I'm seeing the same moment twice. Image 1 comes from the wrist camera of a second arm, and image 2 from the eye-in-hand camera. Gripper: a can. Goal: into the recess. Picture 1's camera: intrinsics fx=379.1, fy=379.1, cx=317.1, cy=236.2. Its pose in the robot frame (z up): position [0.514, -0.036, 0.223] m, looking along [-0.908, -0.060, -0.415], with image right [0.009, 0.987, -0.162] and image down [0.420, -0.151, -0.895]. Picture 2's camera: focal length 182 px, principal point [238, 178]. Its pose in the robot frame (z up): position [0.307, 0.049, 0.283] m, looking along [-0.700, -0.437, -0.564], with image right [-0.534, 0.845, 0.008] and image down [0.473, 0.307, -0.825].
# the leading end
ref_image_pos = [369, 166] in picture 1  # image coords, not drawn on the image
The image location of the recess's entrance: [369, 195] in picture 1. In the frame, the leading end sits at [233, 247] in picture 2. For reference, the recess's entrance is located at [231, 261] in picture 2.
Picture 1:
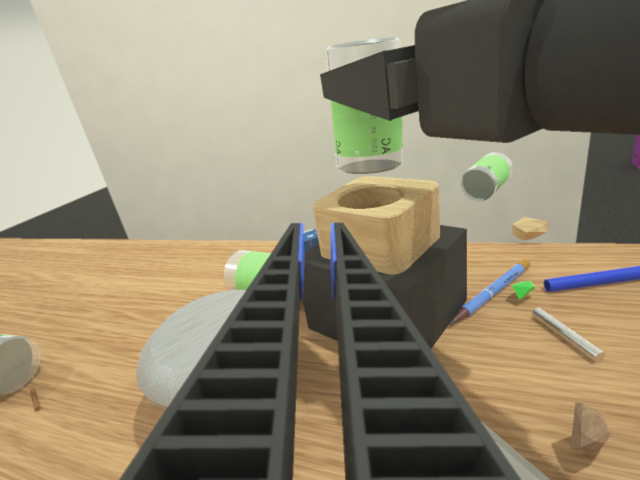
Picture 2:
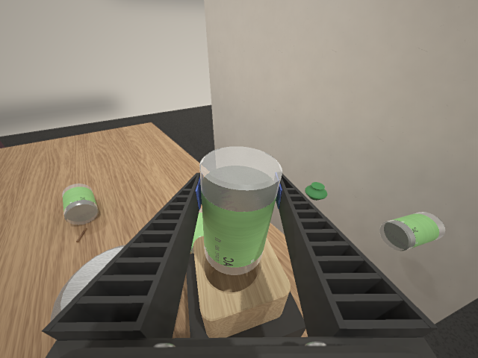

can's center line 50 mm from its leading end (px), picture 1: [365, 97]
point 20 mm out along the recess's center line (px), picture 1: [367, 171]
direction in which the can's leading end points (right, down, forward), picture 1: [0.11, 0.92, 0.39]
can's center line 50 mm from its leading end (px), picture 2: [237, 205]
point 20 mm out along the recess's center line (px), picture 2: [231, 249]
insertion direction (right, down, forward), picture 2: [-0.01, 0.83, 0.56]
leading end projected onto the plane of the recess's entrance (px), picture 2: [233, 262]
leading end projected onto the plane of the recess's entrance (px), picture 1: [372, 194]
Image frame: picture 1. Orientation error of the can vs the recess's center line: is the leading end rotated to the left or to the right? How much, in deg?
left, 3 degrees
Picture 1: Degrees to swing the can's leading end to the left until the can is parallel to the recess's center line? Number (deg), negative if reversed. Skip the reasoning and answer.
-3
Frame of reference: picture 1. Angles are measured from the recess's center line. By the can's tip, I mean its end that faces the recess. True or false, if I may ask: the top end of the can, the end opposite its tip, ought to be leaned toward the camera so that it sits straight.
True
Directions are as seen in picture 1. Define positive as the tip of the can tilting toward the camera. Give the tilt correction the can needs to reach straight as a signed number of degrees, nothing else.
-2
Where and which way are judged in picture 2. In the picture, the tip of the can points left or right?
left
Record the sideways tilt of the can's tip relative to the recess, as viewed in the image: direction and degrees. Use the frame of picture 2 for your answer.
Left, 4°
